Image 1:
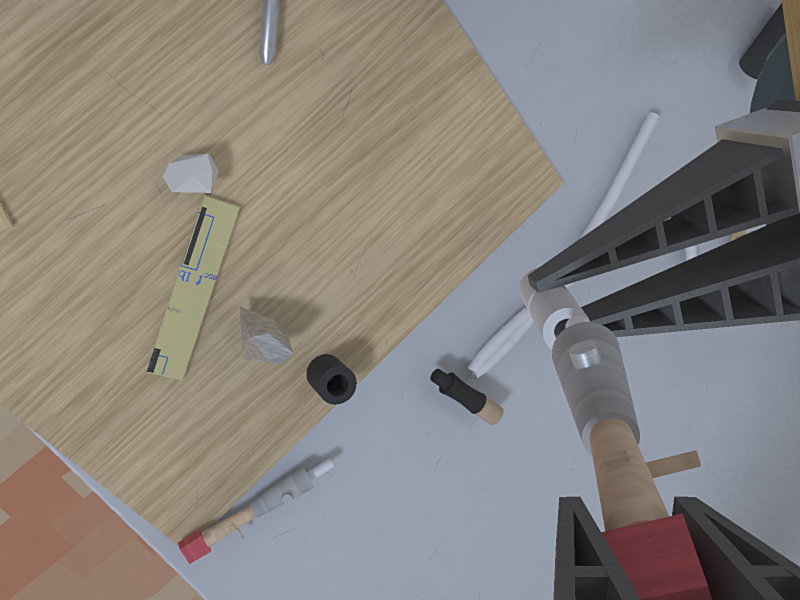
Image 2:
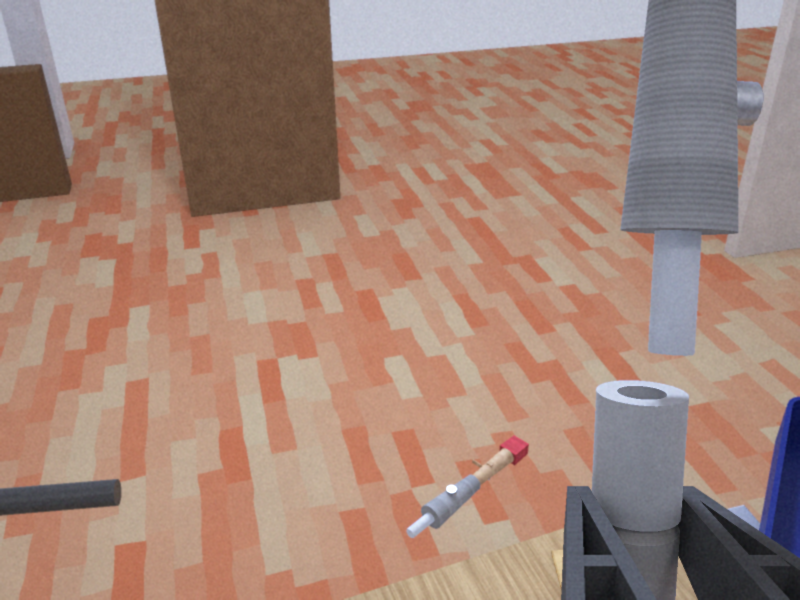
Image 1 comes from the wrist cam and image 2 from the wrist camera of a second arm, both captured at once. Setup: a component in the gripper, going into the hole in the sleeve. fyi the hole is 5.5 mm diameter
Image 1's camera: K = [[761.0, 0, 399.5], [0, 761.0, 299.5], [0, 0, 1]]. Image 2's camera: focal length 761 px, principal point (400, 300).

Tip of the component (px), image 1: (577, 326)
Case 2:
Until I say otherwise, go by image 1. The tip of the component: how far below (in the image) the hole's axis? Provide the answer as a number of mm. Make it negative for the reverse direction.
-2.9
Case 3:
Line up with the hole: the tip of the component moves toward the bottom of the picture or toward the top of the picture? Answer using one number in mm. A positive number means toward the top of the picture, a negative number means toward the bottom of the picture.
-2.9
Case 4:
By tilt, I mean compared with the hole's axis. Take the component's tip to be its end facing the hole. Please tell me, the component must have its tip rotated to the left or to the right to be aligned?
To the left.
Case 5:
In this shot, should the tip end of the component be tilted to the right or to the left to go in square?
It should be tilted to the left.
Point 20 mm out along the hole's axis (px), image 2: (651, 217)
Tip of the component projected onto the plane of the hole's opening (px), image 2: (668, 396)
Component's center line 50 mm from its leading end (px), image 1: (616, 456)
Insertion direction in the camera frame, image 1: [-0.03, -0.33, 0.94]
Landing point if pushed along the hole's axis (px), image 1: (571, 317)
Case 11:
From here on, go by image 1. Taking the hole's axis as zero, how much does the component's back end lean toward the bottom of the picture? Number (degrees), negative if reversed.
0
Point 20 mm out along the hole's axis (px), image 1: (592, 370)
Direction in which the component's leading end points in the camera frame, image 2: [-0.04, 1.00, 0.04]
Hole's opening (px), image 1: (567, 330)
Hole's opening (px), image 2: (641, 392)
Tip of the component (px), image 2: (671, 353)
